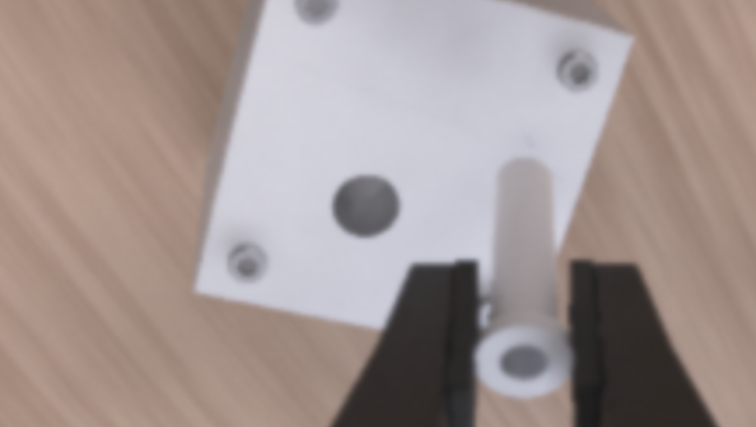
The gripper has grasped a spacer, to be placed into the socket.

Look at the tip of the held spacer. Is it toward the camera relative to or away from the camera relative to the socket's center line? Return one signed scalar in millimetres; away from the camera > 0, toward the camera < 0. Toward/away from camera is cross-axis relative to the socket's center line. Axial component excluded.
-0.9
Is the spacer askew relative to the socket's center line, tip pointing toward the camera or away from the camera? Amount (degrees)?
Toward, 8°
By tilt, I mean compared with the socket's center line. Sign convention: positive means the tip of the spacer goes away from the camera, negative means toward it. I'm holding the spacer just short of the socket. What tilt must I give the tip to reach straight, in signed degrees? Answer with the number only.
8
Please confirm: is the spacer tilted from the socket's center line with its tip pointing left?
No
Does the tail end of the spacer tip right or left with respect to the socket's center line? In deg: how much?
Left, 16°
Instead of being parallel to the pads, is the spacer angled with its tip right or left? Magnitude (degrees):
0°
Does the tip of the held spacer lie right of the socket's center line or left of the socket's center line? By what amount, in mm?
Right, 16.9 mm
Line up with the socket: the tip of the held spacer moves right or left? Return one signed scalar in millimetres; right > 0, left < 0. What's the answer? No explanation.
-16.9
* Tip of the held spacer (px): (524, 181)
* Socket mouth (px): (366, 206)
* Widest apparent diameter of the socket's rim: 69 px
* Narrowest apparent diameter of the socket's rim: 63 px
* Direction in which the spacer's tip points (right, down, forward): [0.00, -0.51, 0.86]
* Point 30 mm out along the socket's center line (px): (397, 338)
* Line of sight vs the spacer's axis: 34°
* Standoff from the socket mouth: 11.3 mm
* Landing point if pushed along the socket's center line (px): (502, 144)
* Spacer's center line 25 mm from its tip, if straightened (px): (589, 292)
